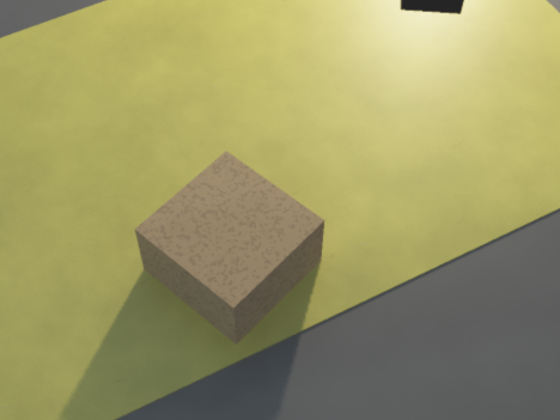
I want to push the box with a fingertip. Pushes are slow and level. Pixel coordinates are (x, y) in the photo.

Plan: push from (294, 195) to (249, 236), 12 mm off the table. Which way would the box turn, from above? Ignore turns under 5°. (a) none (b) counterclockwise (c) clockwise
a
